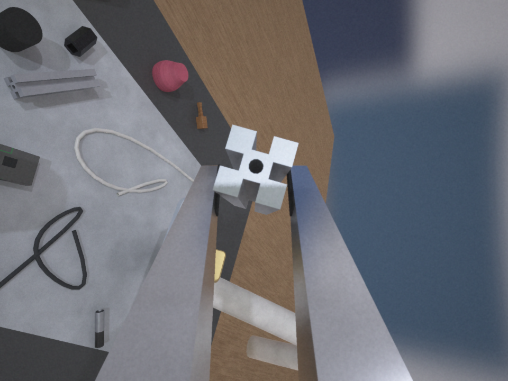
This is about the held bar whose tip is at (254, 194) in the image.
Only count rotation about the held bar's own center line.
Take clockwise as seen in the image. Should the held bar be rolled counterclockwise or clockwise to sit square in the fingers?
counterclockwise
